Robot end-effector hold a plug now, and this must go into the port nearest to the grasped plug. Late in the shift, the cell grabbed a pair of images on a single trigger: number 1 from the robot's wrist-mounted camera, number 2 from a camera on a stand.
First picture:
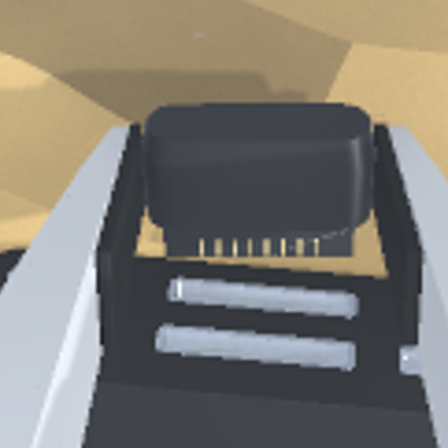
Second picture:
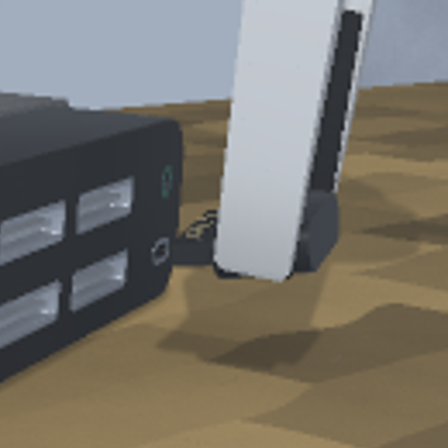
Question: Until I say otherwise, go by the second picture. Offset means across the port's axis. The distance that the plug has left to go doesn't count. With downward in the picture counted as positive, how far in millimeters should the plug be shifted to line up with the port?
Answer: -4.5 mm
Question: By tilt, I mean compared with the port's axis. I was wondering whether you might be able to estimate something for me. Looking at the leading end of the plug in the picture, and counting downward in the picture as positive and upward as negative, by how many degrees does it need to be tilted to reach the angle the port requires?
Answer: -9.7°
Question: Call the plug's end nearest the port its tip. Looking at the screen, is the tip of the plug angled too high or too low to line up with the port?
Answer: Too low
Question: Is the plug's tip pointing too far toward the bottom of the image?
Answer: Yes
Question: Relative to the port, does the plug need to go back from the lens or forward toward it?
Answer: Forward toward the lens, 1.4 mm.
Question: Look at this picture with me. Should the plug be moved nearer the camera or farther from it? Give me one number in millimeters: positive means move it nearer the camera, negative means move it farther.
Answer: +1.4 mm
